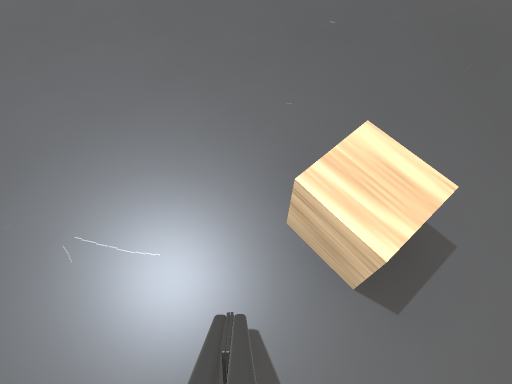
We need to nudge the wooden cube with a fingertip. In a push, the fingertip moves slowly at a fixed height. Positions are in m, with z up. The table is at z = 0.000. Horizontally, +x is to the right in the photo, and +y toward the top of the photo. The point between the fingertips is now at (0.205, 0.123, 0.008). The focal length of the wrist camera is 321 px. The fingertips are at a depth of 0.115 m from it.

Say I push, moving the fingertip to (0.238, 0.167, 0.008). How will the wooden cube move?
It slides, and turns clockwise by about 20° (seen from above).

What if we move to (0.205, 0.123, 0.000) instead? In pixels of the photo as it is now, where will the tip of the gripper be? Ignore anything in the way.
(232, 334)

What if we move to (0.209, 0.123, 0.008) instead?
(243, 332)

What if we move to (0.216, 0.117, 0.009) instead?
(260, 349)

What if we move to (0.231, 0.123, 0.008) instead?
(302, 332)

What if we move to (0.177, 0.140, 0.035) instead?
(135, 265)

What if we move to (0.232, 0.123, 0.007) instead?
(305, 332)
